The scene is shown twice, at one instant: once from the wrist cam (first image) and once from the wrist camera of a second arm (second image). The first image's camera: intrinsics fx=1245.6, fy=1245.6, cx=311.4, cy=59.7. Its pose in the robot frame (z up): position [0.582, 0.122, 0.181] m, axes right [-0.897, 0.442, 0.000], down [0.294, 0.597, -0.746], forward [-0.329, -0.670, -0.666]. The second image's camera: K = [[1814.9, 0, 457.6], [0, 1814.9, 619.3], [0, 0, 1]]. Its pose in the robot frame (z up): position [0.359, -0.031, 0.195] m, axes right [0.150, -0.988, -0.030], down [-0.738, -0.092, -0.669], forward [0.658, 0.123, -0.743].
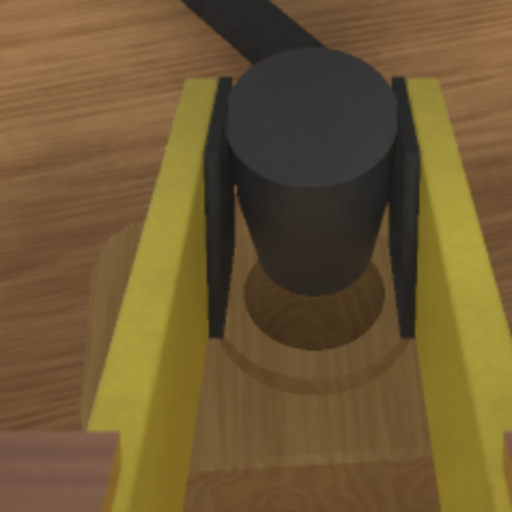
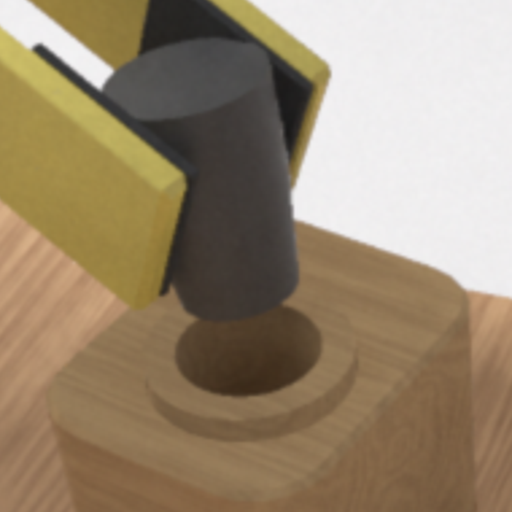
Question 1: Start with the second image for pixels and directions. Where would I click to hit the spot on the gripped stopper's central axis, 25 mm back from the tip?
(191, 103)

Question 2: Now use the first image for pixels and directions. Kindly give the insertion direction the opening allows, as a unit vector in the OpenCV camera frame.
[0.00, 0.75, 0.67]

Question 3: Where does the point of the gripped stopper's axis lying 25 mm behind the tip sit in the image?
(311, 131)

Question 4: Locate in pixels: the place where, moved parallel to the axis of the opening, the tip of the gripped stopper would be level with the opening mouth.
(314, 291)

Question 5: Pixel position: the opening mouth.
(314, 291)

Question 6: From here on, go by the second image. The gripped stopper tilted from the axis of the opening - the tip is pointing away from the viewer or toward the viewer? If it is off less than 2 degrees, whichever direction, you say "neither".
Toward

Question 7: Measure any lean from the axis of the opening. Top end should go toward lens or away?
toward

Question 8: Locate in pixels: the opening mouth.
(248, 348)

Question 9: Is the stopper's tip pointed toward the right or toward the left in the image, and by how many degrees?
Toward the right, 6°

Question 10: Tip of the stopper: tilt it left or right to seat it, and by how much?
Left by 6°

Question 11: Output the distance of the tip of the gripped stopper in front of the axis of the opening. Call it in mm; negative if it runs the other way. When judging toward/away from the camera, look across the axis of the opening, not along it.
+0.1

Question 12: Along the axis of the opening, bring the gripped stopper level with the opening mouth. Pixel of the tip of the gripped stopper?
(248, 348)

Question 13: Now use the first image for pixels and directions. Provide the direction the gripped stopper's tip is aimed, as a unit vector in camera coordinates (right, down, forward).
[0.02, 0.64, 0.77]

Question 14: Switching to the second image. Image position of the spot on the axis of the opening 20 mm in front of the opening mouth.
(229, 219)

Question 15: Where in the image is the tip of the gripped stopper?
(239, 287)

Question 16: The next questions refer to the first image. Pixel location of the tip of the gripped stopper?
(314, 244)

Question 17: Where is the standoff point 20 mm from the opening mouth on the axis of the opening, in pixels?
(314, 192)

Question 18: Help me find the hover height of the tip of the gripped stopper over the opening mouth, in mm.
9.8 mm
